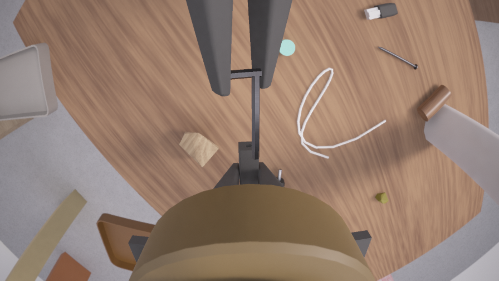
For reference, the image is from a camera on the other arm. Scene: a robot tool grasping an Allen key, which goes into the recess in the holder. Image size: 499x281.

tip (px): (255, 157)
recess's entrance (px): (248, 145)
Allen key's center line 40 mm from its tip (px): (255, 81)
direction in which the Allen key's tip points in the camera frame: [0.01, 0.87, 0.49]
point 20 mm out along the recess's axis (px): (248, 117)
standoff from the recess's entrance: 9.8 mm
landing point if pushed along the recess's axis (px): (255, 173)
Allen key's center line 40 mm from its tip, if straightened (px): (256, 81)
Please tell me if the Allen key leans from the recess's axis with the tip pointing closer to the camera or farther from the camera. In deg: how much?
farther, 1 deg
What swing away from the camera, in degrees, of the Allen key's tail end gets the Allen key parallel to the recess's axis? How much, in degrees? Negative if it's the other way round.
1
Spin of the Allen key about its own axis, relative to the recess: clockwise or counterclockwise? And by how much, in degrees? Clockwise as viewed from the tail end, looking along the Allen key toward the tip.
Unclear from this view: somewhere between 15 deg clockwise and 43 deg counterclockwise. A closer look or another angle would help.
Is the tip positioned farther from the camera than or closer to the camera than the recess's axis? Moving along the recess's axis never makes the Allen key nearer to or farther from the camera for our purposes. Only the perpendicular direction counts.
closer
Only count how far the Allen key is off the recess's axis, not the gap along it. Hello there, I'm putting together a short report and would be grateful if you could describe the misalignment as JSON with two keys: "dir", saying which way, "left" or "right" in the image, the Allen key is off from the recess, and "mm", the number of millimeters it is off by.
{"dir": "right", "mm": 4.2}
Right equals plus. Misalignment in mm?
4.2 mm
